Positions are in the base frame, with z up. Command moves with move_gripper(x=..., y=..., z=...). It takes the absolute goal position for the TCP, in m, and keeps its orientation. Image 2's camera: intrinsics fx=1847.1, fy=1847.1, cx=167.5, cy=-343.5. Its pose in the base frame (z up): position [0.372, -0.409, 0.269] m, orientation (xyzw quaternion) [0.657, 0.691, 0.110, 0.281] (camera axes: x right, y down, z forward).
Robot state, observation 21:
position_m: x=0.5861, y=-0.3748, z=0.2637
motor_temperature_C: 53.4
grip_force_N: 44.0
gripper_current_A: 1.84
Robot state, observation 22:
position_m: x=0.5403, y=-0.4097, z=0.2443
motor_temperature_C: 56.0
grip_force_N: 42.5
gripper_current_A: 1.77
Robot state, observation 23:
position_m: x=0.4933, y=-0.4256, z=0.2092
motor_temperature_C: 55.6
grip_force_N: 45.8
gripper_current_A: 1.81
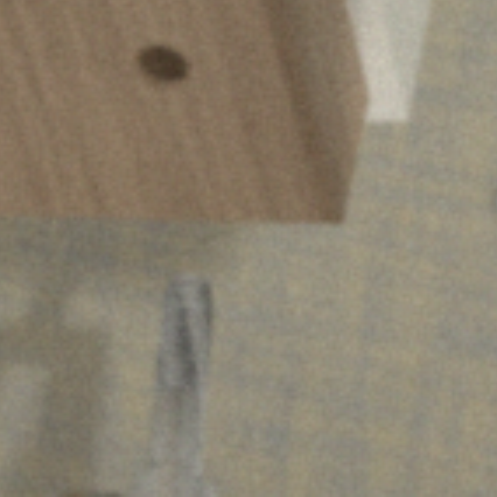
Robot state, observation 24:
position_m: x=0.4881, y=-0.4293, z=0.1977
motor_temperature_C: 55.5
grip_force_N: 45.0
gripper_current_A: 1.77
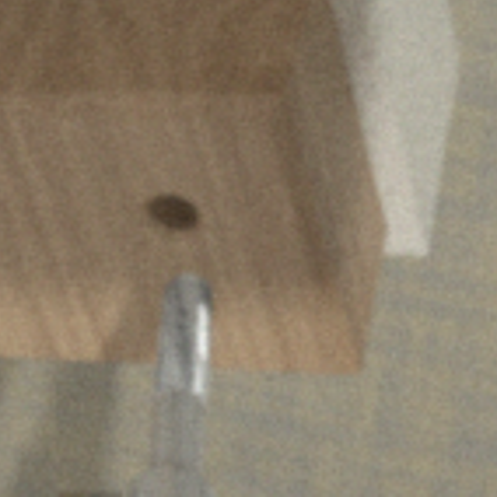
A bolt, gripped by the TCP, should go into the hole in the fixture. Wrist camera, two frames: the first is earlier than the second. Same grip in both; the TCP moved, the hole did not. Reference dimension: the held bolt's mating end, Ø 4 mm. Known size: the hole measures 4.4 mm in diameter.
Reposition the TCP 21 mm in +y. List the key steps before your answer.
Now at x=0.4881, y=-0.4293, z=0.1977
Move by x=0.0000, y=0.0210, z=0.0000
x: 0.4881 + 0.0000 = 0.4881
y: -0.4293 + 0.0210 = -0.4083
z: 0.1977 + 0.0000 = 0.1977
Final answer: move_gripper(x=0.4881, y=-0.4083, z=0.1977)

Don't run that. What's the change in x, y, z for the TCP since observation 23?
x=-0.0052, y=-0.0037, z=-0.0115

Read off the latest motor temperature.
55.5 C
